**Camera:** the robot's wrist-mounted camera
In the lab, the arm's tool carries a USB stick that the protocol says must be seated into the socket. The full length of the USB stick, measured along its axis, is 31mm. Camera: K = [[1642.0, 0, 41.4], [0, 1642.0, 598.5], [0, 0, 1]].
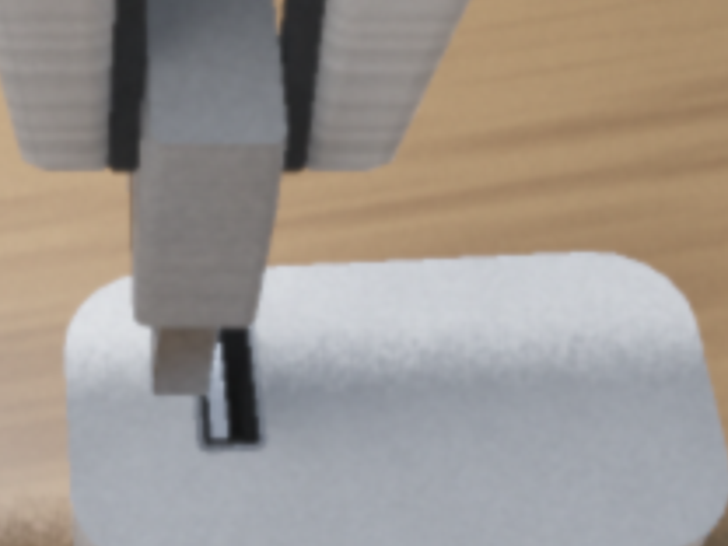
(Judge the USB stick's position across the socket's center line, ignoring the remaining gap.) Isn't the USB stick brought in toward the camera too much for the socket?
Yes
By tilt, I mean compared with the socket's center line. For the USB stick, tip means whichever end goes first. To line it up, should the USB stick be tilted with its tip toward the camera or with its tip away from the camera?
Tilt it 1.7° with its tip away from the camera.
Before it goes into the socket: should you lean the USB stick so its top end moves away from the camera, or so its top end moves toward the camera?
toward
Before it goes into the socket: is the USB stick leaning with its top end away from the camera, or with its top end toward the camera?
away
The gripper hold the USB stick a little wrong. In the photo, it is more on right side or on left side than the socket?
Left side
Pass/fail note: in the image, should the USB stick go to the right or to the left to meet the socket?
To the right
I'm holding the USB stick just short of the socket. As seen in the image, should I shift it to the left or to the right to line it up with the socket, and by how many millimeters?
To the right, 4.4 mm
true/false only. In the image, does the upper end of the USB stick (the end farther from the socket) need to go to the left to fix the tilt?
true
